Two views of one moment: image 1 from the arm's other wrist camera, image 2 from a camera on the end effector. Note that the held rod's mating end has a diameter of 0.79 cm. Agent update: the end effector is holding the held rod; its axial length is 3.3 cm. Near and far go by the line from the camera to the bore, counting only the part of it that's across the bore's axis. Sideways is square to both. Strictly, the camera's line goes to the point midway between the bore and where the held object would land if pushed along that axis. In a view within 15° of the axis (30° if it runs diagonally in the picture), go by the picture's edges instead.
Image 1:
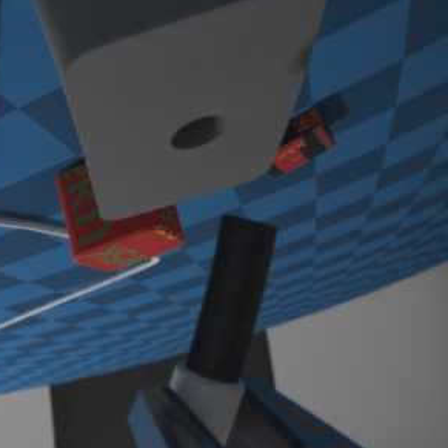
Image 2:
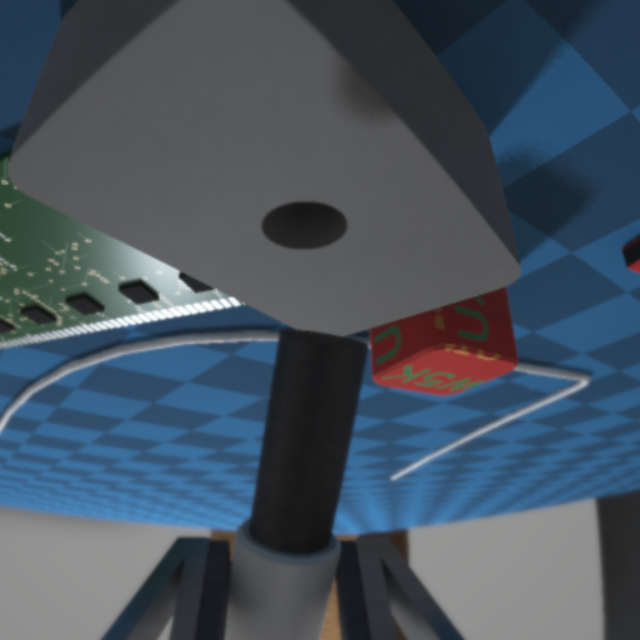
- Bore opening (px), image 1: (199, 133)
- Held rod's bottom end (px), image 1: (249, 220)
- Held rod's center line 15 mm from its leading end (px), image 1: (221, 342)
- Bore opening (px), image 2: (304, 226)
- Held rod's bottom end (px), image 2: (324, 338)
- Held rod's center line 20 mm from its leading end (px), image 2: (287, 543)
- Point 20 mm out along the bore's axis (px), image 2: (308, 420)
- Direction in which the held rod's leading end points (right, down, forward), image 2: [0.16, -0.98, -0.14]
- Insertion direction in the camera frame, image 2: [0.00, -0.92, 0.38]
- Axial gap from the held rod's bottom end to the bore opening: 0.0133 m
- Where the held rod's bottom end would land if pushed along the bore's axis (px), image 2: (319, 212)
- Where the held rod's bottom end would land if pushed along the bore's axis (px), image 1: (217, 124)
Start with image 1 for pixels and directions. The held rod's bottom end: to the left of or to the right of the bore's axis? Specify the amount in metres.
0.0029 m right
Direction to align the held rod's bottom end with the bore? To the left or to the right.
Left
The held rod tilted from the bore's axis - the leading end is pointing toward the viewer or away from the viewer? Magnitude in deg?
12° toward
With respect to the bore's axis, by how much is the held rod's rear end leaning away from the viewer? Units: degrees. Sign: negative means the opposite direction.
12
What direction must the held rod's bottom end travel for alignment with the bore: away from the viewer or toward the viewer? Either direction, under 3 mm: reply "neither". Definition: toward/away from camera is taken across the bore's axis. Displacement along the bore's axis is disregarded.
neither
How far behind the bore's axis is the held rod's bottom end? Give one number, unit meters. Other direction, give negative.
-0.0004
